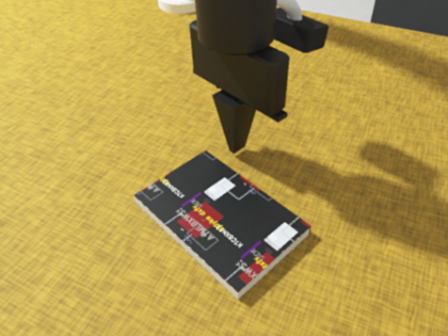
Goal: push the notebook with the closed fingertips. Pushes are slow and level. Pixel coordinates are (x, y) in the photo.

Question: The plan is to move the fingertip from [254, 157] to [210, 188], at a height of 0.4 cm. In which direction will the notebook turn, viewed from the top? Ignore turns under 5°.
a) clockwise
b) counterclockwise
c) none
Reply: b
